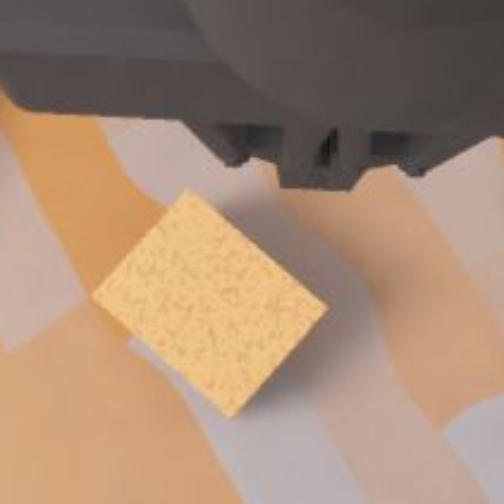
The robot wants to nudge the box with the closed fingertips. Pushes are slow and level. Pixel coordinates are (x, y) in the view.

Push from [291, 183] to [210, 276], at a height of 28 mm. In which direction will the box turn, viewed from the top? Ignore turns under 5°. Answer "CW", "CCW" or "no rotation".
CCW
